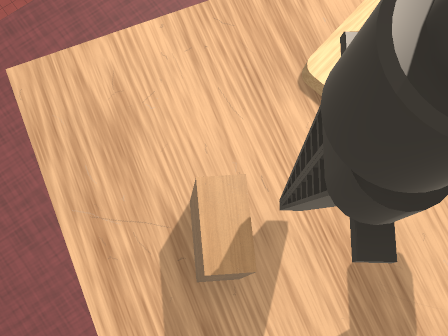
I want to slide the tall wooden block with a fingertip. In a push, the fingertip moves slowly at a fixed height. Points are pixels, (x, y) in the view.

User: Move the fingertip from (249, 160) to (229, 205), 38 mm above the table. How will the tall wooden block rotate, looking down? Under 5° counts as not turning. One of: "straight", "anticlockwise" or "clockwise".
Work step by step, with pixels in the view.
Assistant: In the view, it goes mostly down.
The center of mass is at (219, 232).
The push's line passes through the center of mass.
Pushing down, through the center of mass, slides it with almost no turn.
Answer: straight
